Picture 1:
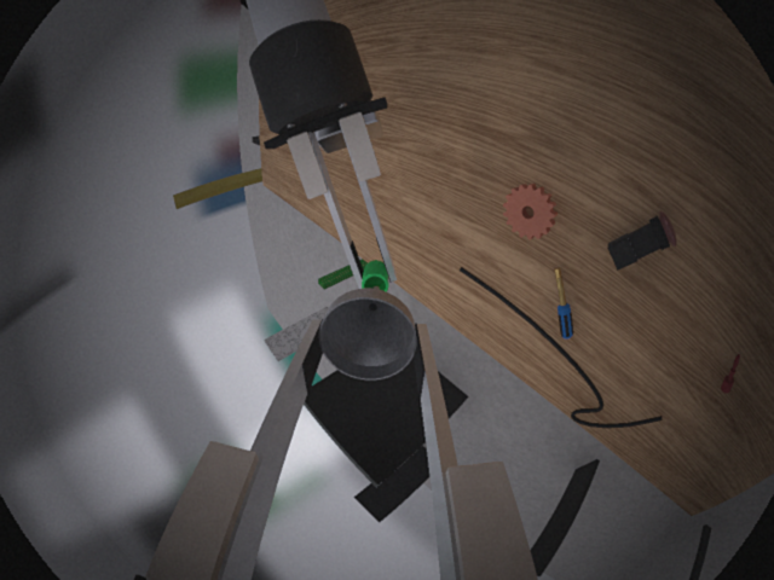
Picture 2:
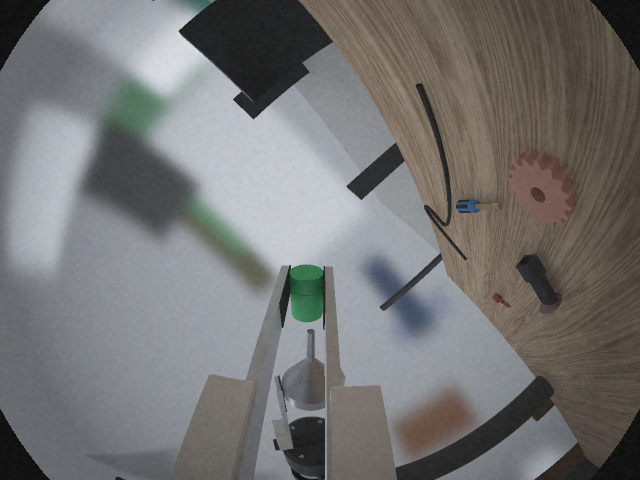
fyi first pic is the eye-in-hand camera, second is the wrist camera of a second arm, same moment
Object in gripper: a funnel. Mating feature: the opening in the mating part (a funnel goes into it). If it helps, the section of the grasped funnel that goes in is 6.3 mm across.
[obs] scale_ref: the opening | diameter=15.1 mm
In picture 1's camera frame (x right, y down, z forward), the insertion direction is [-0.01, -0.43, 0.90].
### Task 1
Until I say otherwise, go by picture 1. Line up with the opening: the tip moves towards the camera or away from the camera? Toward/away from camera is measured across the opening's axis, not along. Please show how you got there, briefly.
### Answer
Picture 1: tip at (376, 289), opening at (374, 286)
Picture 2: tip at (310, 331), opening at (307, 312)
Let g be the gap along the axis, d the offset away from picture 1's camera, and s the offset to the right in picture 1
s ≈ 1.0 mm
In picture 1 it looks 2.3 mm out along the axis: 0.42 g + 0.91 d - 0.01 s = 2.3
In picture 2 it looks 12.0 mm out along the axis: 0.78 g - 0.59 d - 0.18 s = 12.0
Solving: g = 13.0 mm, d = -3.5 mm
Answer: Away
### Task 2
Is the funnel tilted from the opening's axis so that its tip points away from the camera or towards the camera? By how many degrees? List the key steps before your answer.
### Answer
If it were straight, the funnel would be seen about 25° from end-on
It's seen about 22° from end-on
Its rear end leans 25 - 22 = 3° towards the camera, so its tip points away from the camera
Answer: 3° away
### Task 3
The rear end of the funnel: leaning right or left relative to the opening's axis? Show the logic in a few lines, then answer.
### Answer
Tip at (376, 289)
50 mm back along its center line: (369, 328)
If it were straight, that would be at (373, 333)
The difference has a component of 4.1 px left
At about 2.07 px/mm, that's 4.1 / 2.07 = 2.0 mm
Its rear end leans asin(2.0 / 50) = 2° that way, so its tip points right
Answer: Left
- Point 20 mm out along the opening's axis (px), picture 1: (373, 299)
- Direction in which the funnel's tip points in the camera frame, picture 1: [0.03, -0.38, 0.93]
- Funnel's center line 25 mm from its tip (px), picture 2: (310, 358)
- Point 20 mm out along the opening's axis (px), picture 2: (307, 335)
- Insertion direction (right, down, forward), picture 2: [0.01, -0.94, -0.34]
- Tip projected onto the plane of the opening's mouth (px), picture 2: (310, 315)
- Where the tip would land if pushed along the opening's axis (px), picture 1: (376, 281)
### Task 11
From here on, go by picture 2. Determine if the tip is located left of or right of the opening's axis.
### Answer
Right
